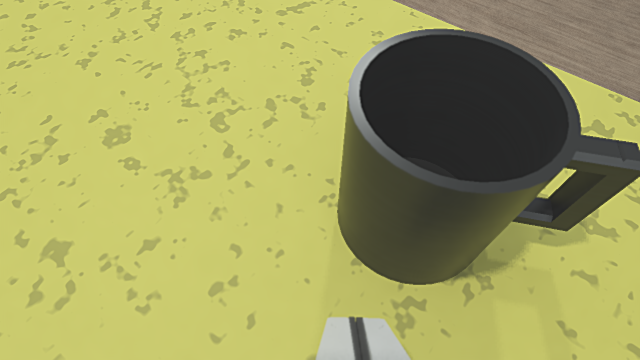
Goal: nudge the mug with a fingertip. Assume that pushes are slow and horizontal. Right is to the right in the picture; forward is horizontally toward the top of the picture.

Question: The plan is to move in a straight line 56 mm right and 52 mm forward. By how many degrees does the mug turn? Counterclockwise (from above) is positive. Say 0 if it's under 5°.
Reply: 29

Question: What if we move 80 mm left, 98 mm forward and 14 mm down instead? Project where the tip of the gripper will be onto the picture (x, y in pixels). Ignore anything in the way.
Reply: (169, 109)

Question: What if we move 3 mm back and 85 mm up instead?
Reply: (440, 149)

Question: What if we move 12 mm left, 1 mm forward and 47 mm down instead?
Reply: (314, 349)
